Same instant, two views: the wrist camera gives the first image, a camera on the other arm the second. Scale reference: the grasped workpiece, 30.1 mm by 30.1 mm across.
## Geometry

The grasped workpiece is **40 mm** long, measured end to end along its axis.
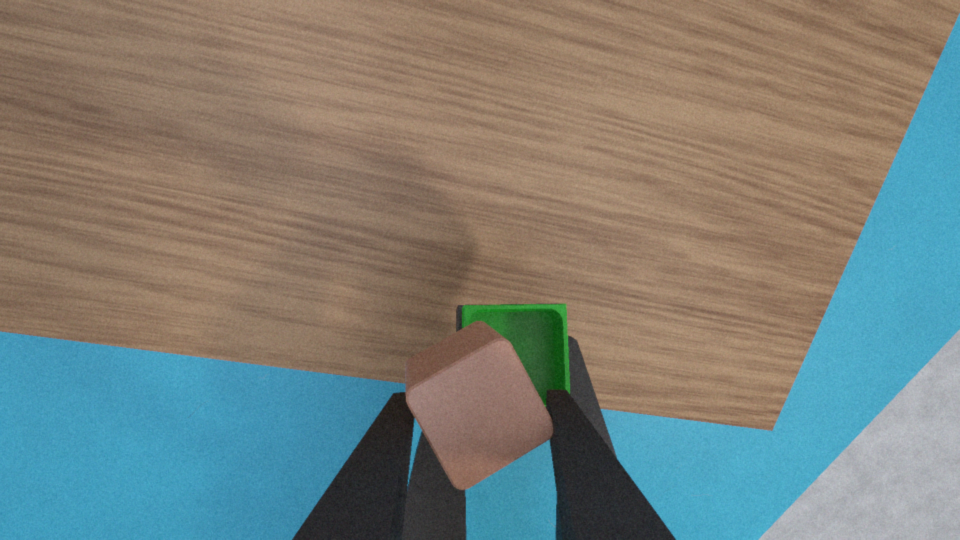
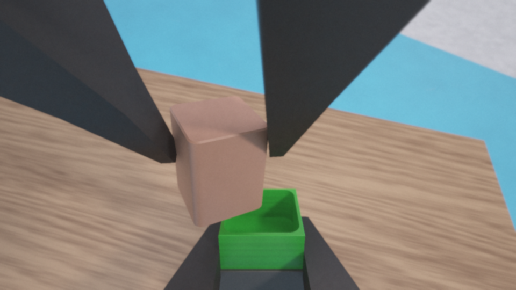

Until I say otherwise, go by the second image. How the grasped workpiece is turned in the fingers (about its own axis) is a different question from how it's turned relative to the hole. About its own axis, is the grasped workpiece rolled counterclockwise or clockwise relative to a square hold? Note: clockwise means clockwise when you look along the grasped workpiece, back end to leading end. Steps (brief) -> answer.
Across its leading end, its midline runs from (186, 204) to (247, 186)
Square in the fingers, that would run from (186, 193) to (251, 196)
So it's rolled about 28° counterclockwise
=> Counterclockwise

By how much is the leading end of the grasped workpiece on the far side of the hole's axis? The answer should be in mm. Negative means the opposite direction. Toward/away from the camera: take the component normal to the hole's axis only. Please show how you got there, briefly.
Leading end at (218, 195), hole at (261, 208)
Gap along the axis ≈ 12.4 mm
Pushed straight in, it lands at (220, 217)
Its miss has a component of 6.6 px toward the camera
Scale that way ≈ 1.31 px/mm
Offset = 6.6 / 1.31 = 5.0 mm
=> -5.0

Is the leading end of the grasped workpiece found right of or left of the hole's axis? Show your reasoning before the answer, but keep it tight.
Leading end at (218, 195), hole at (261, 208)
Gap along the axis ≈ 12.4 mm
Pushed straight in, it lands at (220, 217)
Its miss has a component of 41.7 px left
Scale that way ≈ 2.12 px/mm
Offset = 41.7 / 2.12 = 19.7 mm
=> Left

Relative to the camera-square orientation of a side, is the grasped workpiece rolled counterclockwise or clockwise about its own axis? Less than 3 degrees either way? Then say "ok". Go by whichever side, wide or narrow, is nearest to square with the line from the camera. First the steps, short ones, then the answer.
Across its leading end, its midline runs from (186, 204) to (247, 186)
Square to the camera, that would run from (185, 196) to (250, 194)
So it's rolled about 21° counterclockwise
=> Counterclockwise

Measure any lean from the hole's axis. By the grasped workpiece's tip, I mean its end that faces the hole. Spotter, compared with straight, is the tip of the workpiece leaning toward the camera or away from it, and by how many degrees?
Away from the camera, 9°

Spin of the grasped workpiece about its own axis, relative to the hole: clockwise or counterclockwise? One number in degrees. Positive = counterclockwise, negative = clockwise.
28
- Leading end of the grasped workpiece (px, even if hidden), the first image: (464, 379)
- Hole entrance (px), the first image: (517, 356)
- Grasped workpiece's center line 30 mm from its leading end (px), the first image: (476, 403)
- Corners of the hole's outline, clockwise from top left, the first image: (468, 309), (562, 308), (566, 404), (470, 407)
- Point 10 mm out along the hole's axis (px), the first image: (521, 357)
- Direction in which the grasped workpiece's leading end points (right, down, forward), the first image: [-0.15, -0.01, 0.99]
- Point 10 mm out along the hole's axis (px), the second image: (261, 191)
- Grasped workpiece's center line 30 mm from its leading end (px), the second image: (218, 138)
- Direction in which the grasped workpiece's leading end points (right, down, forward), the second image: [-0.07, 0.84, 0.54]
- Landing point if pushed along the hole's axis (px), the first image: (462, 377)

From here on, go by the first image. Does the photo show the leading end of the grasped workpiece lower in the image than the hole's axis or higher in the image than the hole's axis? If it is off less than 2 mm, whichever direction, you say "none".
Lower

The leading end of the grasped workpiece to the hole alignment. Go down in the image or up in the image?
Up

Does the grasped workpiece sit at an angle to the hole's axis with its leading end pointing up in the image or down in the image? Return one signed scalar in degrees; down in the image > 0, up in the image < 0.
-9

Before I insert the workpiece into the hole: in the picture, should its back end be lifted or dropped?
Lifted
